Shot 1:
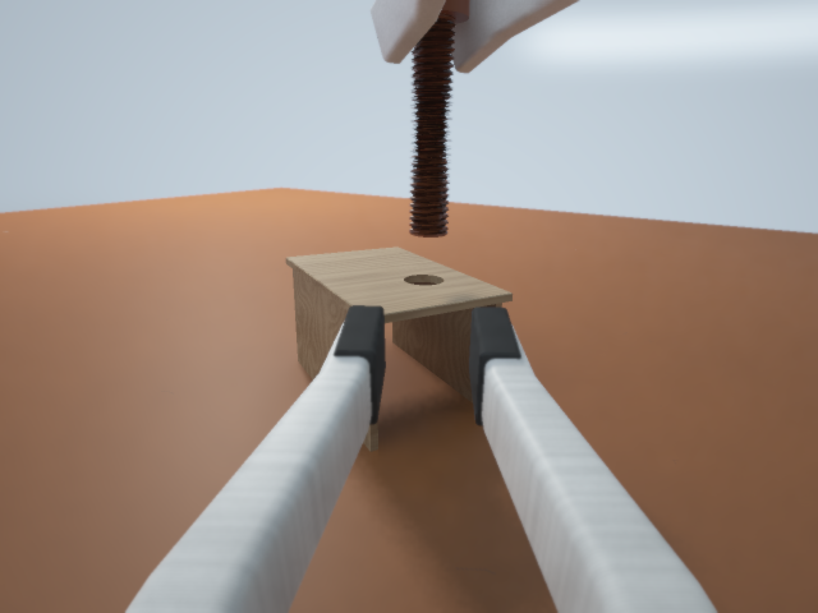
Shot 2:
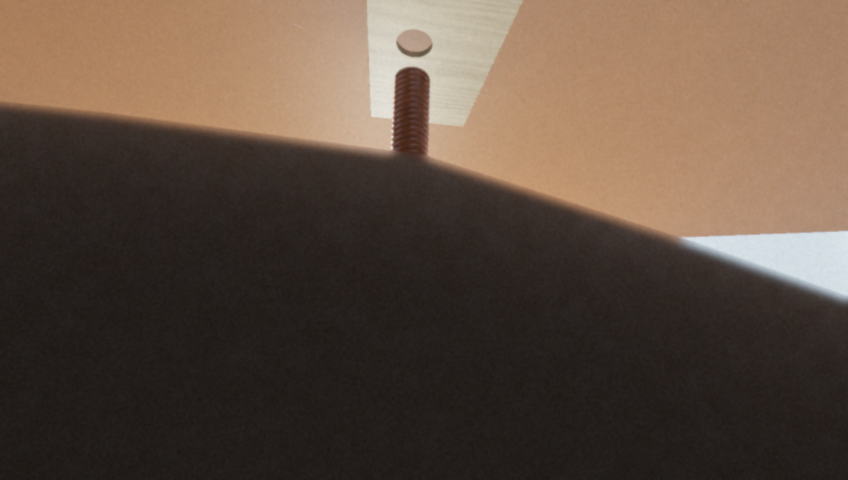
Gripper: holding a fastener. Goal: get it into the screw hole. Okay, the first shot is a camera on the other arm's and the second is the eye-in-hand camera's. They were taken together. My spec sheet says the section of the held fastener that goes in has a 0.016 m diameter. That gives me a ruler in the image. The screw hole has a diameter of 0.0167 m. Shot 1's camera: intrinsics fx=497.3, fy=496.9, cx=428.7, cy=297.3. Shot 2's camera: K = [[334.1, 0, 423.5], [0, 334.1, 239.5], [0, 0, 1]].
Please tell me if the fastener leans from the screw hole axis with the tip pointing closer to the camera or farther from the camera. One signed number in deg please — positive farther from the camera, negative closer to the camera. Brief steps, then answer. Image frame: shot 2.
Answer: Tip at [412, 78]
30 mm back along its center line: [409, 140]
If it were straight, that would be at [409, 141]
The difference has a component of 0.5 px closer to the camera
At about 1.17 px/mm, that's 0.5 / 1.17 = 0.4 mm
Its back end leans asin(0.4 / 30) = 1° that way, so its tip points farther from the camera
=> 1
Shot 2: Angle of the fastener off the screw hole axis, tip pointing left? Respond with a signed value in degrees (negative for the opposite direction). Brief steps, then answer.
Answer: Tip at [412, 78]
30 mm back along its center line: [409, 140]
If it were straight, that would be at [409, 141]
The difference has a component of 0.8 px right
At about 2.39 px/mm, that's 0.8 / 2.39 = 0.3 mm
Its back end leans asin(0.3 / 30) = 1° that way, so its tip points left
=> 1
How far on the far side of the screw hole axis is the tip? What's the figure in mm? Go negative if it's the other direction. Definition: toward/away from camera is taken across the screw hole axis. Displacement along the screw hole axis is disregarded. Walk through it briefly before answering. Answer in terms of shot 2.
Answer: Shot 2: tip at [412, 78], screw hole at [414, 44]
Shot 1: tip at [428, 233], screw hole at [423, 279]
Let g be the gap along the axis, d the offset away from shot 2's camera, and s the offset to the right in shot 2
s ≈ -0.1 mm
In shot 2 it looks 13.0 mm out along the axis: 0.74 g + 0.67 d = 13.0
In shot 1 it looks 18.3 mm out along the axis: 0.96 g + 0.22 d - 0.15 s = 18.3
Solving: g = 19.5 mm, d = -2.2 mm
=> -2.2
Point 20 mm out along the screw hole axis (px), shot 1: [425, 231]
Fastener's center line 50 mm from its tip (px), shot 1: [431, 98]
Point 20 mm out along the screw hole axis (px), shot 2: [412, 82]
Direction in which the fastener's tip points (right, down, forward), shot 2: [0.03, -0.98, 0.22]
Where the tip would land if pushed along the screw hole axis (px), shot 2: [414, 40]
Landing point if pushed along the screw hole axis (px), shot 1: [427, 281]
